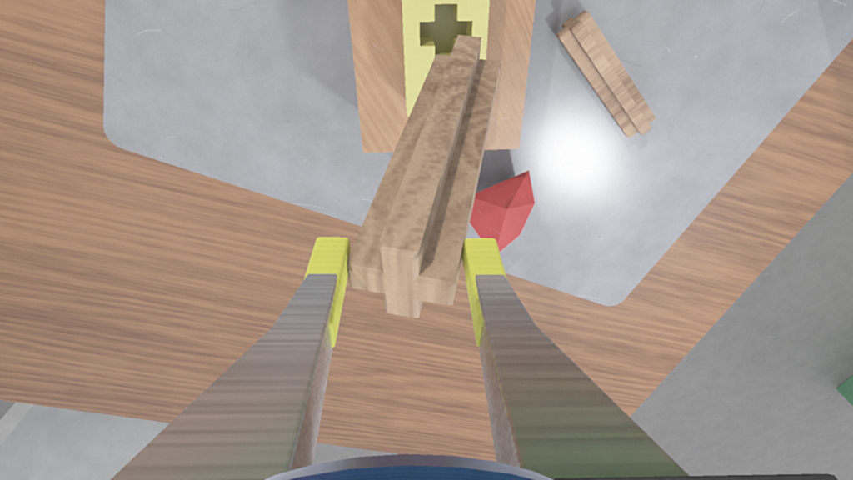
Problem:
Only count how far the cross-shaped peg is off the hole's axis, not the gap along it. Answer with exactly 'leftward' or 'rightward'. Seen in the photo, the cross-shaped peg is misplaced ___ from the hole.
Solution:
rightward

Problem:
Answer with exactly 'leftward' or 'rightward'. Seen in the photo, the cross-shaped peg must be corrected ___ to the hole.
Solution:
leftward

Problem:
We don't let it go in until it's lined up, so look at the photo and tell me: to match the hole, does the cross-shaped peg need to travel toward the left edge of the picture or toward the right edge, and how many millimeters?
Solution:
Toward the left edge, 3.4 mm

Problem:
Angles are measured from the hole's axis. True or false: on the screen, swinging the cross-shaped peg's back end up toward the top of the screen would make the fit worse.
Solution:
False

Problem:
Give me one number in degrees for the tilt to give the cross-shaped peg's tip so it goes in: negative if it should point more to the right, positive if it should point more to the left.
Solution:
+14°

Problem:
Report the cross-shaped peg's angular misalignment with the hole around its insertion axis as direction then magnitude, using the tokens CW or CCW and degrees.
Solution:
CW 3
